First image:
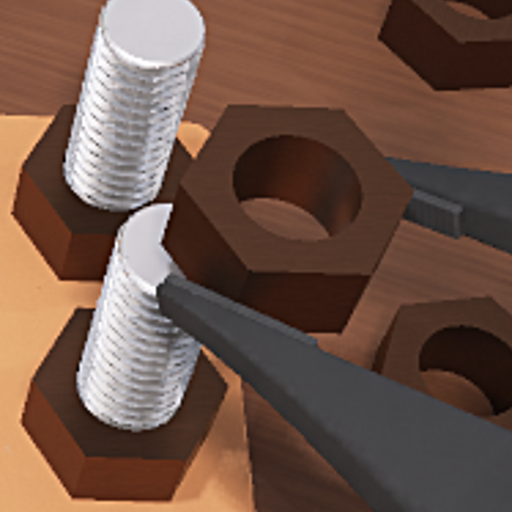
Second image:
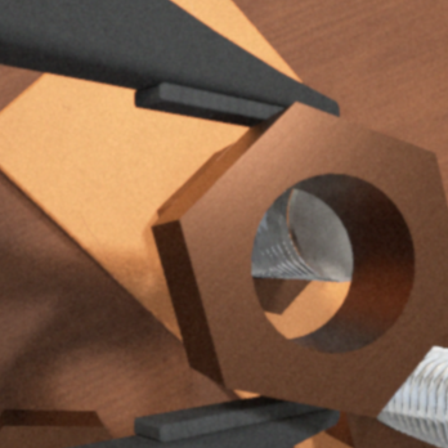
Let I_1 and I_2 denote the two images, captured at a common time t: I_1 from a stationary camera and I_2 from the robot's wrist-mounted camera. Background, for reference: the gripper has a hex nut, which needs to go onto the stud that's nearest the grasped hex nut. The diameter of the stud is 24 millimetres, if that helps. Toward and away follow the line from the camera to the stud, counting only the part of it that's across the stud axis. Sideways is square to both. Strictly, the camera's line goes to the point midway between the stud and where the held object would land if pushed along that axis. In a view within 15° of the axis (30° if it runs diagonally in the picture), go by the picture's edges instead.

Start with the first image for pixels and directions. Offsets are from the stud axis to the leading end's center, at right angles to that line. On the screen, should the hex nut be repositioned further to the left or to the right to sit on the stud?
It should be repositioned further to the left.
